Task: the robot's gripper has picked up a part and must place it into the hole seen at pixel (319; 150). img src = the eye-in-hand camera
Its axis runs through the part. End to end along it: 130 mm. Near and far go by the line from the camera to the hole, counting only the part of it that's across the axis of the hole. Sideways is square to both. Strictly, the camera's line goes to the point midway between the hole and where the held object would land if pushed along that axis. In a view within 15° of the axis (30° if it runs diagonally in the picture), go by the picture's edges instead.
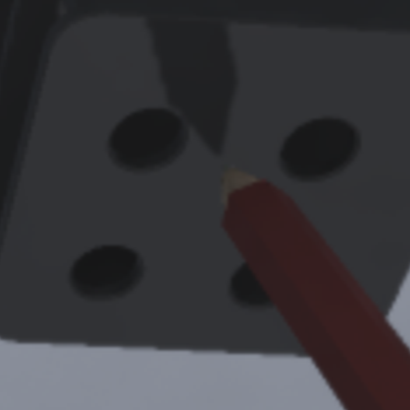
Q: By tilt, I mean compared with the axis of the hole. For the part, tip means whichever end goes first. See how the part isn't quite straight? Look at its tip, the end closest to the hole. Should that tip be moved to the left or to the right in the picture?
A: Right

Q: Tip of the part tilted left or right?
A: Left

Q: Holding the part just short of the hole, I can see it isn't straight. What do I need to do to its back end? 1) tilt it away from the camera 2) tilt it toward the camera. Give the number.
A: 1

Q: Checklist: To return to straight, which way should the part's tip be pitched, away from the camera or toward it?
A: The tip should be pitched 11° toward the camera.

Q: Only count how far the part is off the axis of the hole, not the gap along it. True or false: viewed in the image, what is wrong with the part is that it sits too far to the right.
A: False
